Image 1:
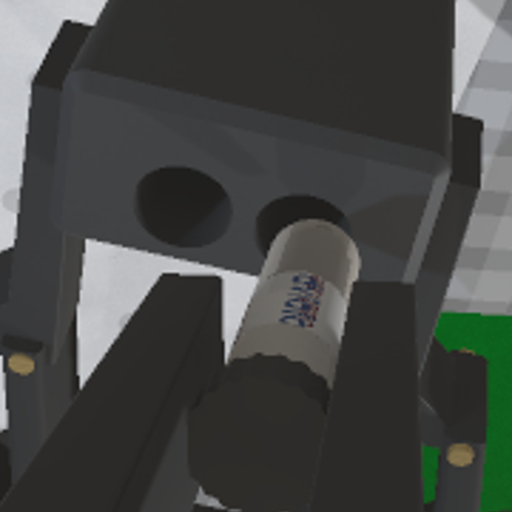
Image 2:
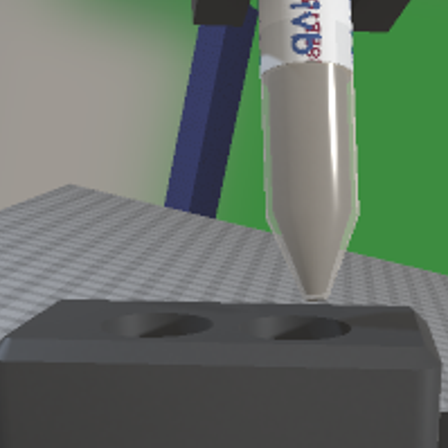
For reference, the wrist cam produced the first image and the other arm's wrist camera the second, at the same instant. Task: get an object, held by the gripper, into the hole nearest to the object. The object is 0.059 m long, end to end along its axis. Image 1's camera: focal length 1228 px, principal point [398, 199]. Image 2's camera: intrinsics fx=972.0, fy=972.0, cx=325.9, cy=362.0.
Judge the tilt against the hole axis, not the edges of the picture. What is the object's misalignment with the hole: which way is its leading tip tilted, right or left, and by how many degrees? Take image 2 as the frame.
Right, 3 degrees

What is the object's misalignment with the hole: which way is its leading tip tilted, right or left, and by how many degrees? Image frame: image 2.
Right, 3 degrees

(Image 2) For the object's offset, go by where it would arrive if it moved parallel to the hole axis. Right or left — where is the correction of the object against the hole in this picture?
Left

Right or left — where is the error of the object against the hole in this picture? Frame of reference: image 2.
Right

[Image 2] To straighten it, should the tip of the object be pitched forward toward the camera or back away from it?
The tip should be pitched back away from the camera.

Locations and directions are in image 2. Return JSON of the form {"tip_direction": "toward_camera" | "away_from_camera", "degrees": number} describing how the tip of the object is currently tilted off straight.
{"tip_direction": "toward_camera", "degrees": 17}

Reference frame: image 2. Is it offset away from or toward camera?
Away

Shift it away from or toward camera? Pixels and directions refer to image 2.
Toward
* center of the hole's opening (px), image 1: [303, 235]
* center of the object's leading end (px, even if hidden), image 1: [322, 234]
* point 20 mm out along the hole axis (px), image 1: [285, 329]
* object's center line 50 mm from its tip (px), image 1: [273, 405]
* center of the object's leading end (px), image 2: [315, 300]
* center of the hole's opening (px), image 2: [295, 327]
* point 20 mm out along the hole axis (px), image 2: [296, 164]
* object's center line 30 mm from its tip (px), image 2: [306, 68]
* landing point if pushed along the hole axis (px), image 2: [315, 322]
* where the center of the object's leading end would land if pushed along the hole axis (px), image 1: [324, 221]
